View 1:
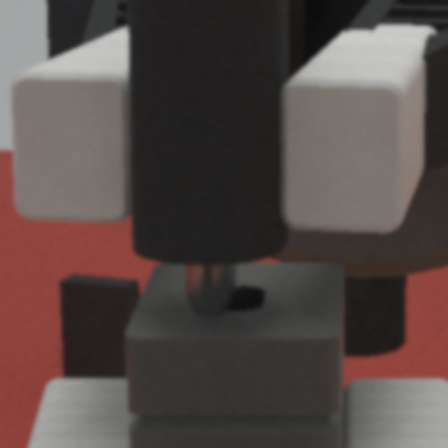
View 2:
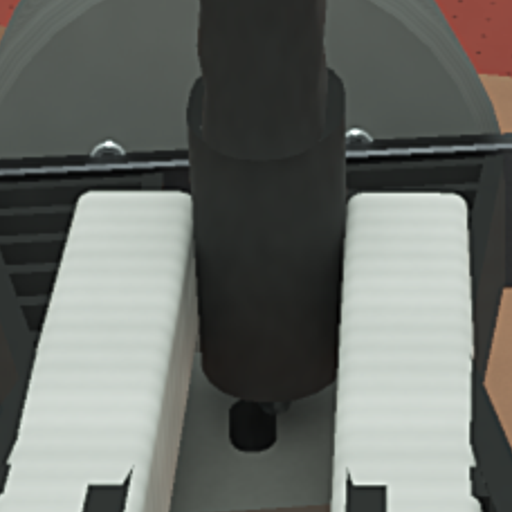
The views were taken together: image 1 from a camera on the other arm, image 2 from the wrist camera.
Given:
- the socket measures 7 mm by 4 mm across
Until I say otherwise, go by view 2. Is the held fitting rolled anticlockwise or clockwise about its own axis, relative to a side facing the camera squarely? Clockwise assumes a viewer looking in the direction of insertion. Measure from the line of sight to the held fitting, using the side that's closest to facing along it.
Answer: Clockwise
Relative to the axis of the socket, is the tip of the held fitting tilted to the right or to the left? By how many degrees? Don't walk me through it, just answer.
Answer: 0°
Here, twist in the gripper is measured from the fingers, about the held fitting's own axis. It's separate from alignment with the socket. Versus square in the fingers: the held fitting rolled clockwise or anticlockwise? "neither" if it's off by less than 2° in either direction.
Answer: neither
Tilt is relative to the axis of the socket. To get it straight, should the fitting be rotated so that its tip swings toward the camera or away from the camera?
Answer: Toward the camera
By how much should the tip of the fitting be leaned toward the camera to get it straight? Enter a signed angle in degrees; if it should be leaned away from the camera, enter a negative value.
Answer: 2°
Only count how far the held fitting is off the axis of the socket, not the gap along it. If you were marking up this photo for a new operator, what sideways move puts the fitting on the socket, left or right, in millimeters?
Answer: Left, 2.1 mm
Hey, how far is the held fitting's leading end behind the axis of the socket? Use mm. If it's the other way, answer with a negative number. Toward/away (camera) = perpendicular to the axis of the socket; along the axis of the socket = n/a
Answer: 3.4
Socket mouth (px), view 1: [241, 298]
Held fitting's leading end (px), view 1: [212, 307]
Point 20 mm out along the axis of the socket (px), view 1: [236, 64]
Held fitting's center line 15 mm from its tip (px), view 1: [210, 129]
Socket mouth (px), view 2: [252, 424]
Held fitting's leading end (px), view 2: [276, 395]
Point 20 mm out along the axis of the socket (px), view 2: [246, 223]
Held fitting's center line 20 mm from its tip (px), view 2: [269, 202]
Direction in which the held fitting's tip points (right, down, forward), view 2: [-0.01, 0.89, 0.46]
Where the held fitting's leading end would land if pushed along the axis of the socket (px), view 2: [276, 397]
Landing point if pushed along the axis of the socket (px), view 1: [212, 310]
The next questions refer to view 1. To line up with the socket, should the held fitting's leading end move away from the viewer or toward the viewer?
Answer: Away
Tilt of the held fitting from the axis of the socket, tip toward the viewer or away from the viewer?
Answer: Toward
